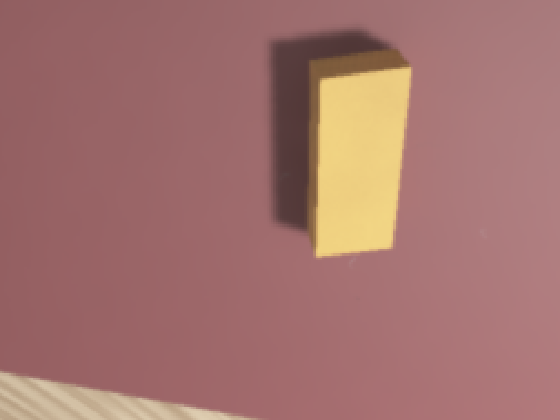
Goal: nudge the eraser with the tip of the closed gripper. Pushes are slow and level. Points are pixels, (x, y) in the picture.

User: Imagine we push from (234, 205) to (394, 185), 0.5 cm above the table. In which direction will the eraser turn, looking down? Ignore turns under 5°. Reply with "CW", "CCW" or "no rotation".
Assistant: CCW
